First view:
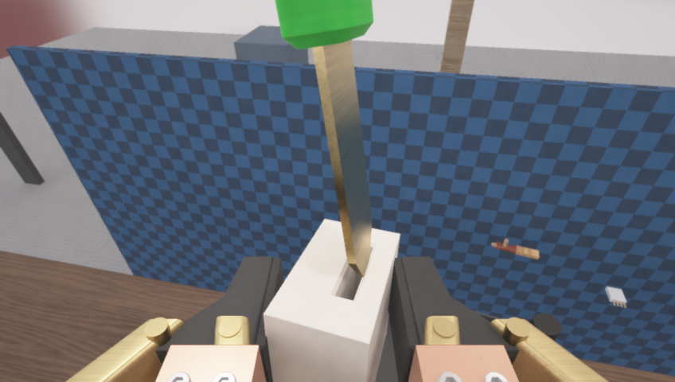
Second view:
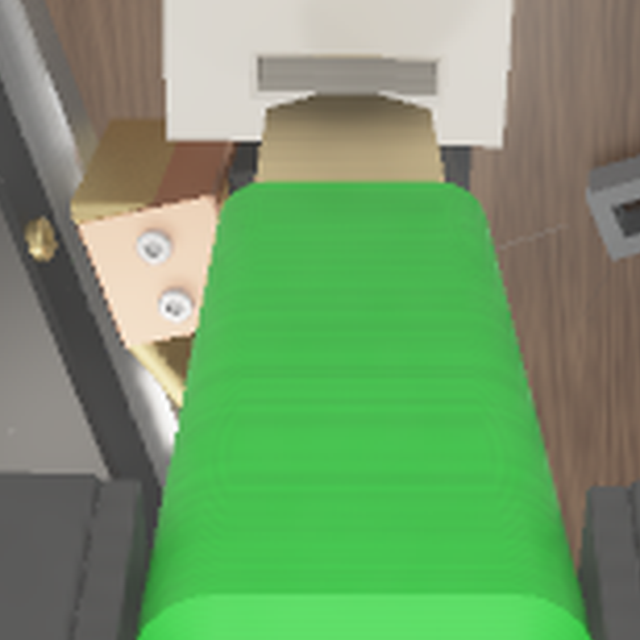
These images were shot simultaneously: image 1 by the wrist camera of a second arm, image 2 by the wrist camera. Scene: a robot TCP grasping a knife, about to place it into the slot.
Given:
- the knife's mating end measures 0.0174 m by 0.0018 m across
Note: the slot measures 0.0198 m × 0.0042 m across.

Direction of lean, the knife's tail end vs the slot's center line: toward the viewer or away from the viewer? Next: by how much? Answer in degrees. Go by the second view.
toward, 10°
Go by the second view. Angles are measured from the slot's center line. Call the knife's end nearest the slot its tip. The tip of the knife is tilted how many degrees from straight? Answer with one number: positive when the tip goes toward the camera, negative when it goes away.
-10°
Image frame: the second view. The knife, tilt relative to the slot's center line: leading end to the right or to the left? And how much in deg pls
0°
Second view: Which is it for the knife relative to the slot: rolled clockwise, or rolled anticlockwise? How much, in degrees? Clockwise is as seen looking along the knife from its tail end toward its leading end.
anticlockwise, 1°
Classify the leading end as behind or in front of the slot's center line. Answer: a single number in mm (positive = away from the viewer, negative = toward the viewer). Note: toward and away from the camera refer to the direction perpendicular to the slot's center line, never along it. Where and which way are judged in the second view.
2.2
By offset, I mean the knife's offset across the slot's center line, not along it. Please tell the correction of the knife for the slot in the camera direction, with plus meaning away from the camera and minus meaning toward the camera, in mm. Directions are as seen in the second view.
-2.2 mm
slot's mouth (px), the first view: (355, 266)
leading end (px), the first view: (364, 268)
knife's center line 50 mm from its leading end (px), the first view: (333, 41)
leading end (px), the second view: (348, 97)
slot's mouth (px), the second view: (348, 78)
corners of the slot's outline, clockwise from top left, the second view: (257, 58), (439, 63), (437, 98), (257, 94)
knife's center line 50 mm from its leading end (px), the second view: (351, 243)
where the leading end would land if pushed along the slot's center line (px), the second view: (347, 96)
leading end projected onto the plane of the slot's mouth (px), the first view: (364, 268)
